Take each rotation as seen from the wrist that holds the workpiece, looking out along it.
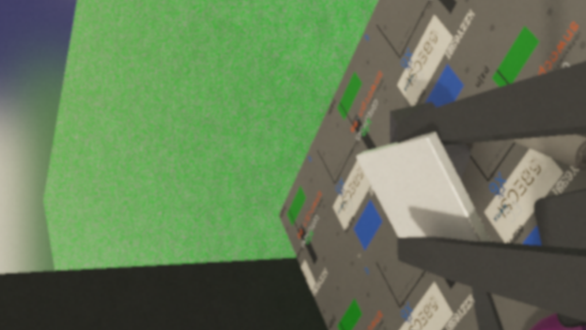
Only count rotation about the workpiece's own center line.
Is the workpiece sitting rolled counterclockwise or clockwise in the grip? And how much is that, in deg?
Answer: Counterclockwise, 29°
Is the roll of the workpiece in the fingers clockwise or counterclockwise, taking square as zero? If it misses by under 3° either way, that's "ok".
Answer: Counterclockwise
